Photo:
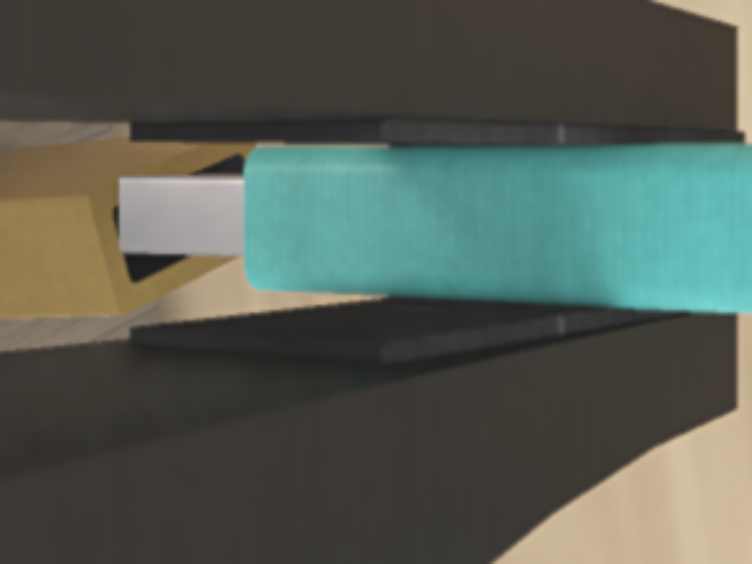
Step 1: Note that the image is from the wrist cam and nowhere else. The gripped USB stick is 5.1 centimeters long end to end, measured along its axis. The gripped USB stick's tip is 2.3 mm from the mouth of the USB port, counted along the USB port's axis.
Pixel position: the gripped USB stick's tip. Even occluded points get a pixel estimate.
[190, 211]
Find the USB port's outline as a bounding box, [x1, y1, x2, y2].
[110, 151, 260, 286]
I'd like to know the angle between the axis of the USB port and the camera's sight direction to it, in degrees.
47.3°
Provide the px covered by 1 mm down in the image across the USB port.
15.8
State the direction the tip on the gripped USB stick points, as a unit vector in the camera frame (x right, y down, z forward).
[-0.88, 0.00, 0.47]
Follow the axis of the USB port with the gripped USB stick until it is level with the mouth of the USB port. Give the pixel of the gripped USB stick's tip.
[162, 213]
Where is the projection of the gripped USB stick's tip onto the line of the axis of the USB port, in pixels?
[217, 213]
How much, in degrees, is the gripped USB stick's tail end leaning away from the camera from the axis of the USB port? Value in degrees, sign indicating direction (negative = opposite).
-1.2
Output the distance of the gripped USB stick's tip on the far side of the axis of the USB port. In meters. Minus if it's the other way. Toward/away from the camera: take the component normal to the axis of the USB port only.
-0.0024
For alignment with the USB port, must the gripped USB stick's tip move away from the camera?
Yes
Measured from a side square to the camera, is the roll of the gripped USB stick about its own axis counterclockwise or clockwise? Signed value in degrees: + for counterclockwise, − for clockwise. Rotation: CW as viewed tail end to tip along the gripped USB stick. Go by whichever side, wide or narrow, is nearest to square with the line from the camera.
2.3
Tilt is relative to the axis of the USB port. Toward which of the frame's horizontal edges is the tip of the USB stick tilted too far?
Toward the top edge
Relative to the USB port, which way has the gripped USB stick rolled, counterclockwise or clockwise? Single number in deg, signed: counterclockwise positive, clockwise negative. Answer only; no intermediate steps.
-16.3
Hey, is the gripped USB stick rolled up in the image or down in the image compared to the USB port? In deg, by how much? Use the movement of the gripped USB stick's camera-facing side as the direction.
Up, 16.3°
